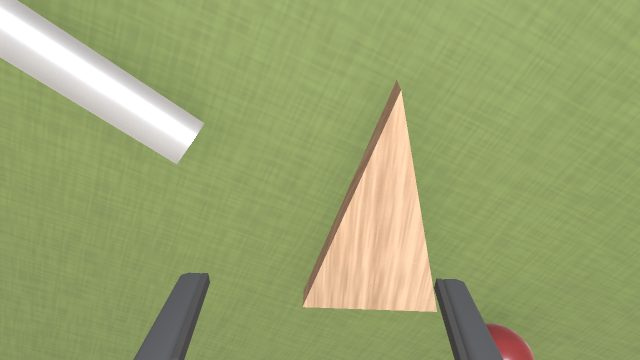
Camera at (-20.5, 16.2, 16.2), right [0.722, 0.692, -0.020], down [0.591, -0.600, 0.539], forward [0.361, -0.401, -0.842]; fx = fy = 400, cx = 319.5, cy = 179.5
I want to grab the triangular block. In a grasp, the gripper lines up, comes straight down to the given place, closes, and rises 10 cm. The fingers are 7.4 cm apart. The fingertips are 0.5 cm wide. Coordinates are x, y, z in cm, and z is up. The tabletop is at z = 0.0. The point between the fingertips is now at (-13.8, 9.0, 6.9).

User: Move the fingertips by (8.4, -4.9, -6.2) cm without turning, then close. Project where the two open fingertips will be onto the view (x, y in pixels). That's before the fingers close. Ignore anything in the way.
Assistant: (305, 312) and (432, 316)

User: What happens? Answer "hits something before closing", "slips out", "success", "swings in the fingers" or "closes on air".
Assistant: closes on air

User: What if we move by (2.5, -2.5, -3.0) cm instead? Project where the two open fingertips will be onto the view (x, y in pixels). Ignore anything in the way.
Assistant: (240, 281) and (408, 286)

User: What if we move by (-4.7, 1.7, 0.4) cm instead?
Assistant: (96, 165) and (378, 171)

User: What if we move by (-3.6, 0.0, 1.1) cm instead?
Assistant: (91, 239) and (361, 246)

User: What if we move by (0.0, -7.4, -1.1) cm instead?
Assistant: (115, 344) and (288, 348)

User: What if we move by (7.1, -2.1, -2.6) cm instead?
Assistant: (321, 335) and (480, 339)

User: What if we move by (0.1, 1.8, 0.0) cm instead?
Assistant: (246, 249) and (484, 254)

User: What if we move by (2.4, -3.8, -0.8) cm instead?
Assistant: (210, 339) and (392, 344)

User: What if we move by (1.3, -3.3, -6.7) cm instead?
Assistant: (226, 226) and (370, 229)
